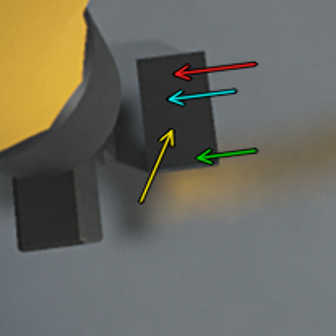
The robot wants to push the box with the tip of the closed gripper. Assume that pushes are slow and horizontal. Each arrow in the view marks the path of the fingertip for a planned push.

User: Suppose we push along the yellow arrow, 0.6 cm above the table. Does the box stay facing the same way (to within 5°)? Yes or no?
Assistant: Yes
